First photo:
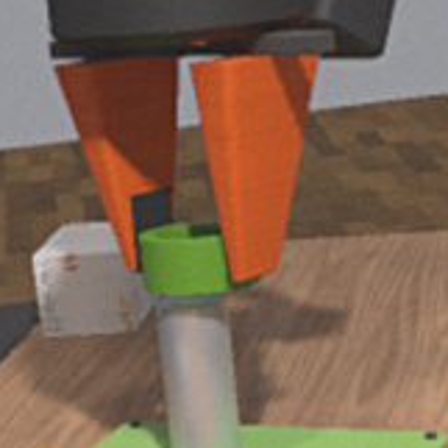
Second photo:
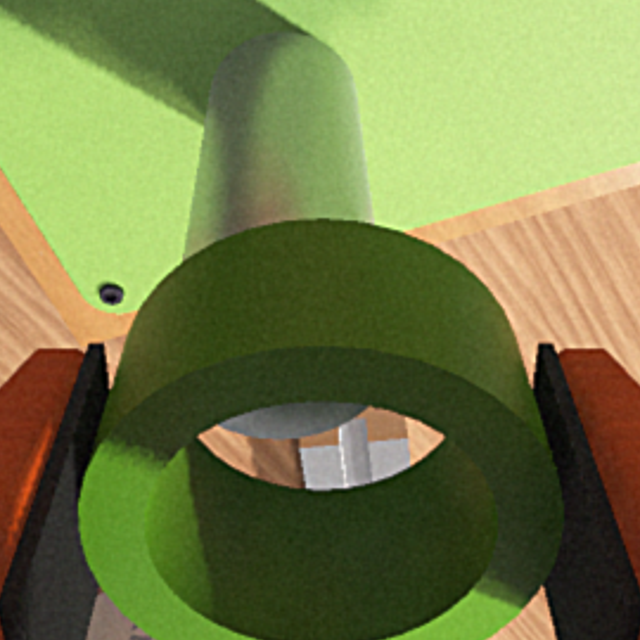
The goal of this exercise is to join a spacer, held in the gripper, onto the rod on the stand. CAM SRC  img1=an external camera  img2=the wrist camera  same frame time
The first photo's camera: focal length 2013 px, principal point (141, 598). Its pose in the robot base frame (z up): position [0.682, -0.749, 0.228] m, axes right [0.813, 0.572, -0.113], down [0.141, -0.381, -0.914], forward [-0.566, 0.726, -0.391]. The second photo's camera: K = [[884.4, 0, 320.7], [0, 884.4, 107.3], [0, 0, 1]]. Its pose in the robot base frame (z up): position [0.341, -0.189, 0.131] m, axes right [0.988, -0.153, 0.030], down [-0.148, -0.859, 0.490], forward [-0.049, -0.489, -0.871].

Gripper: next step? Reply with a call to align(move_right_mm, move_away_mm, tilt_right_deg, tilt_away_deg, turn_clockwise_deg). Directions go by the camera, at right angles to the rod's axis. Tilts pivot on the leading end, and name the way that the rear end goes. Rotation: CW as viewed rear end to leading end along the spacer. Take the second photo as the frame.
align(-3.9, 2.2, 2, 4, 0)

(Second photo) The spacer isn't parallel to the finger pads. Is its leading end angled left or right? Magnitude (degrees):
0°

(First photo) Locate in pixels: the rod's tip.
(190, 300)

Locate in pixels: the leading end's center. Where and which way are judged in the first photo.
(203, 283)

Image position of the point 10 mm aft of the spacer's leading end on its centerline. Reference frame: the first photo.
(200, 251)

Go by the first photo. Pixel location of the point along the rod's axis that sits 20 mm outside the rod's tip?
(183, 236)

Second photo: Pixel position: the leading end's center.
(321, 385)

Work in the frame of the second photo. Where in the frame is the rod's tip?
(280, 362)

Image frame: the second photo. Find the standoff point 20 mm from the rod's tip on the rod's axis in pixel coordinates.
(277, 549)

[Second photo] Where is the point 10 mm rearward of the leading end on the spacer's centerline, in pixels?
(321, 471)

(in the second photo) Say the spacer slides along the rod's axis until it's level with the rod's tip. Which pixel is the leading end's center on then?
(319, 344)

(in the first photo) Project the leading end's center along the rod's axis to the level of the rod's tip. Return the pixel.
(204, 299)

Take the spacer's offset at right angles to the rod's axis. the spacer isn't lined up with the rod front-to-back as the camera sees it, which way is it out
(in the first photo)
forward, toward the camera

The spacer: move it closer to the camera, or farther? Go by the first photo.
Farther
